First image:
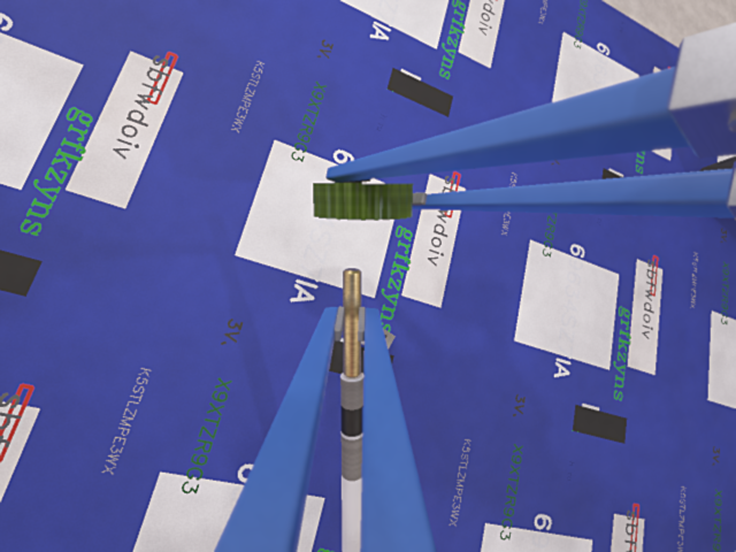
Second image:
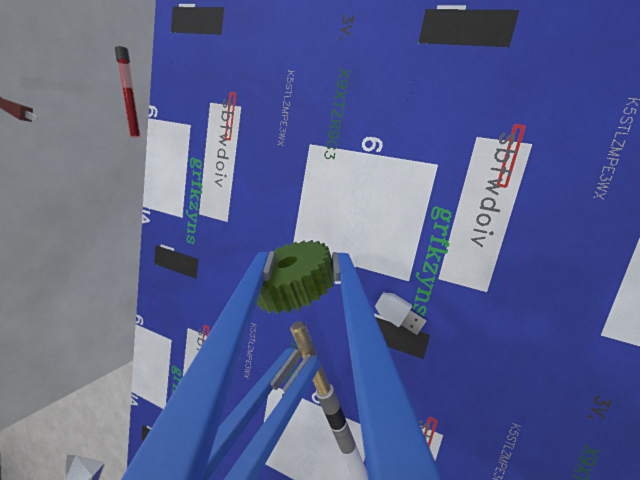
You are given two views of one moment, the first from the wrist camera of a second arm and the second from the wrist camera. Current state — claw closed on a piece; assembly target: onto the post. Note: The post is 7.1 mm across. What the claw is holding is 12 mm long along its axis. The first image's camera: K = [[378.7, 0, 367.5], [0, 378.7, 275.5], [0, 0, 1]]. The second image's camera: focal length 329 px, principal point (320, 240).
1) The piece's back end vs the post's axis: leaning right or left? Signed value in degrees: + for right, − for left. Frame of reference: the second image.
0
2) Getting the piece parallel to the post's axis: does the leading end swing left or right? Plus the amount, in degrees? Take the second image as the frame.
0°
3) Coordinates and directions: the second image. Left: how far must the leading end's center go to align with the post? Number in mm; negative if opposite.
6.2
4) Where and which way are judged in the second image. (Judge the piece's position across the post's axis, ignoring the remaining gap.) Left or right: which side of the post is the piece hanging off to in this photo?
right
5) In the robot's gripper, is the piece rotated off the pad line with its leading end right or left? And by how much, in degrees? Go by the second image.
right, 18°
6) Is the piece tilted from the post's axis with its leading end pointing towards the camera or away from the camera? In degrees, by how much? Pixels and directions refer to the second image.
0°
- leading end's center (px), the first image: (362, 216)
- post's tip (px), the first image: (352, 269)
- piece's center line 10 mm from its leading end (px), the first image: (362, 188)
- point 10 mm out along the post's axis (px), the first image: (351, 242)
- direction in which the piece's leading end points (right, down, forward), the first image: [-0.01, 0.97, 0.23]
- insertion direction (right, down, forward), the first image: [-0.01, 0.97, 0.23]
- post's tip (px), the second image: (297, 325)
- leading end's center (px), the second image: (296, 285)
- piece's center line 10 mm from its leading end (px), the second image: (288, 265)
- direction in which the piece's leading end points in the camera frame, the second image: [0.29, 0.86, 0.41]
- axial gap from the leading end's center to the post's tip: 19.2 mm
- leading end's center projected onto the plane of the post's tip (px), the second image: (309, 319)
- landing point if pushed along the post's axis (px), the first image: (362, 266)
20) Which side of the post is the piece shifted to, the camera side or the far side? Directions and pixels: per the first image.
The far side, 4.8 mm.
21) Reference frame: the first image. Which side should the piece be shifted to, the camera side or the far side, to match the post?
The camera side, 4.8 mm.
